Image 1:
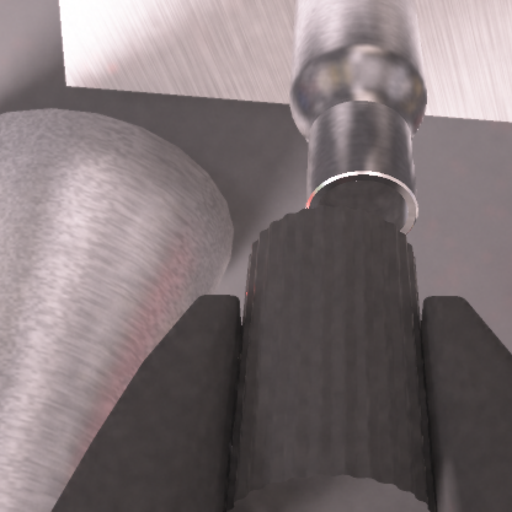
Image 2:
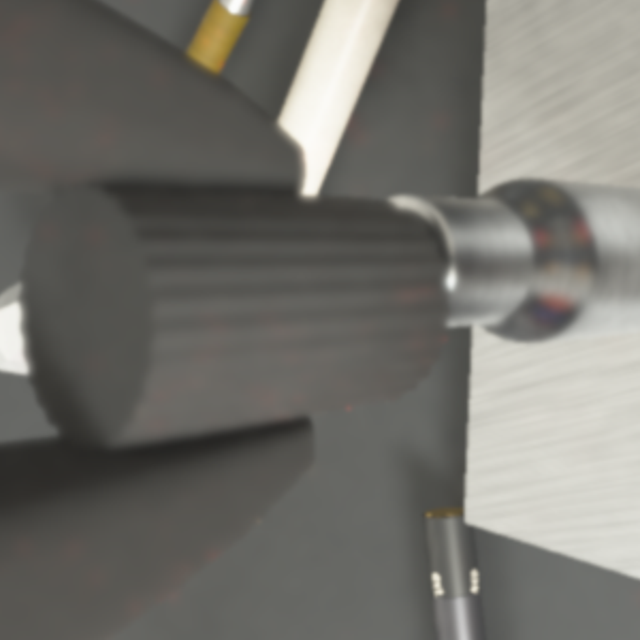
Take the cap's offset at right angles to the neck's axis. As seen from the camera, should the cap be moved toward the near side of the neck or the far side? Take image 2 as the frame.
far
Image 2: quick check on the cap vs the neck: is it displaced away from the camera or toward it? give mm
toward the camera, 2 mm
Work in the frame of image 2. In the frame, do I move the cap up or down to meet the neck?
up
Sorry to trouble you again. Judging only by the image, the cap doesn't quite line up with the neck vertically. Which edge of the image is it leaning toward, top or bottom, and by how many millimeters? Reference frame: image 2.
Bottom, 3 mm
